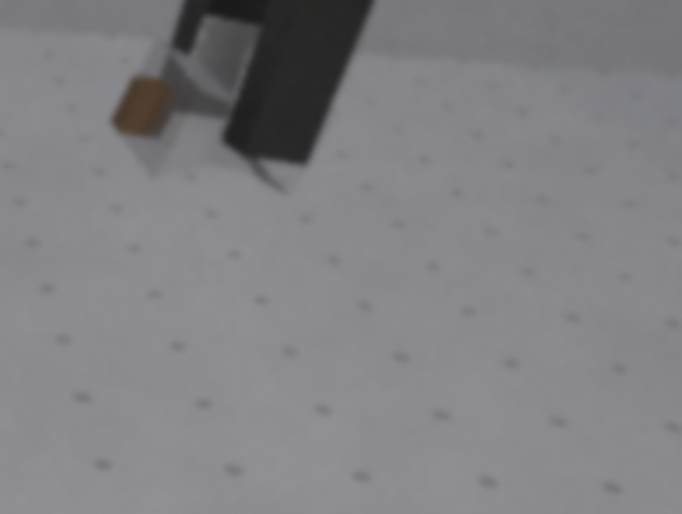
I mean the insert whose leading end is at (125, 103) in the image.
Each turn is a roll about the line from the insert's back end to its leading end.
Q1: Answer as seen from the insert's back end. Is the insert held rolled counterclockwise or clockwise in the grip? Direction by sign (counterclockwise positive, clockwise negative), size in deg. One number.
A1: 14
